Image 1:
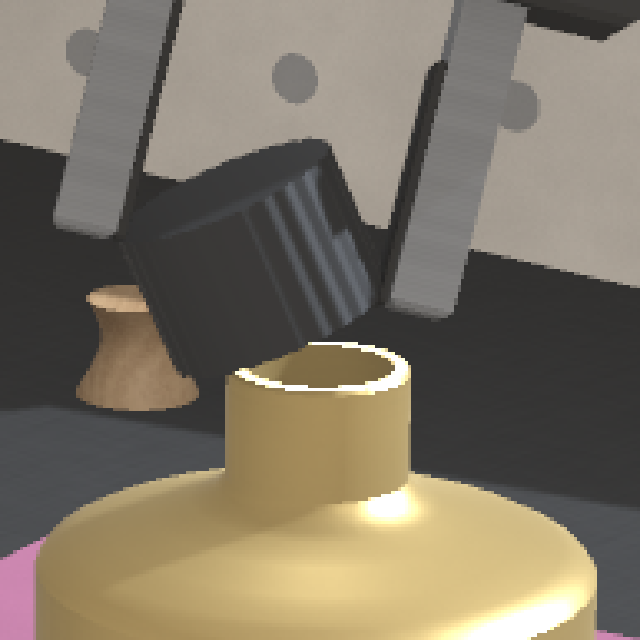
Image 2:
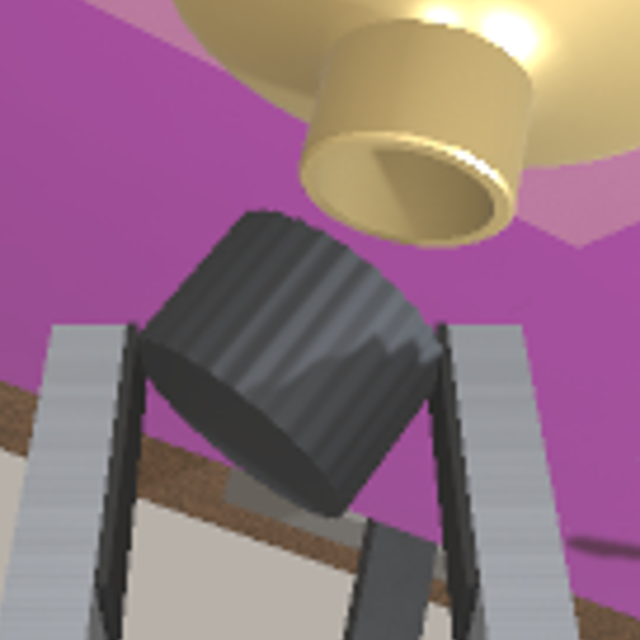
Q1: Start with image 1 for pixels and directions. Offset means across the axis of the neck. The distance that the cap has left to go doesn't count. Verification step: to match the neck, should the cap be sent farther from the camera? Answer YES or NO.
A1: YES
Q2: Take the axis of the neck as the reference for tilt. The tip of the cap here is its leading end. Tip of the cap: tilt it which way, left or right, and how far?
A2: 24° to the left
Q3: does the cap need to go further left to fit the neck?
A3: no
